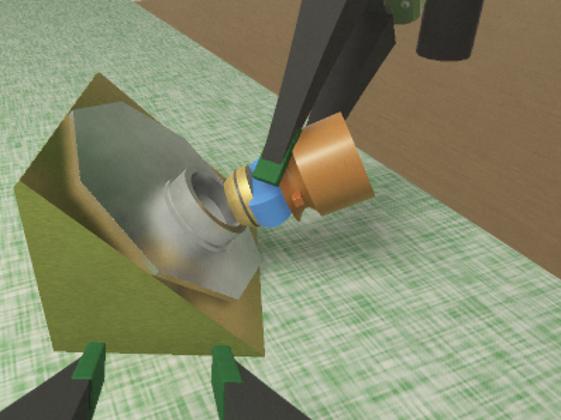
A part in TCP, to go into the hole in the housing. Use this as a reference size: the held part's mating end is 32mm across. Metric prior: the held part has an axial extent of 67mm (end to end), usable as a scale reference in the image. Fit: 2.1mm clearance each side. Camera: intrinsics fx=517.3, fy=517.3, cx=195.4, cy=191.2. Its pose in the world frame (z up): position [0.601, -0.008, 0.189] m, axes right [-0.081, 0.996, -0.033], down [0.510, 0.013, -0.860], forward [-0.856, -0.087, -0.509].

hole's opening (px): (216, 198)
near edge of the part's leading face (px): (230, 208)
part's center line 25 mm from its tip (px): (278, 185)
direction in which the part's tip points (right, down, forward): [-0.88, 0.37, 0.29]
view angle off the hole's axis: 67°
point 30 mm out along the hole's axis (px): (257, 161)
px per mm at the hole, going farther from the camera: 0.8
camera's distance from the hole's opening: 27.1 cm
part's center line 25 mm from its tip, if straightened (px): (268, 173)
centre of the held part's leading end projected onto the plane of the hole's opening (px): (228, 208)
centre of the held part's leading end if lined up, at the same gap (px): (222, 193)
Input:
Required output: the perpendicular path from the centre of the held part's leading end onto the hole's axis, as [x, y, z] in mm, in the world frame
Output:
[0.0, -6.1, 5.9]
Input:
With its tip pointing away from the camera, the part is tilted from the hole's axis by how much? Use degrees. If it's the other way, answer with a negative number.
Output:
-8
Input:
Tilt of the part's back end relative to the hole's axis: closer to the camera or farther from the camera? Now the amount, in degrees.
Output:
8° farther
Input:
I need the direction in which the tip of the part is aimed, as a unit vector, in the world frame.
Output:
[0.01, -0.90, -0.43]
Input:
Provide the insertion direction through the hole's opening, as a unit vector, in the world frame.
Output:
[0.01, -0.69, -0.72]
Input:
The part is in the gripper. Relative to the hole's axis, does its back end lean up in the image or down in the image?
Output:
down
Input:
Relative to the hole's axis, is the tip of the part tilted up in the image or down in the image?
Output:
up
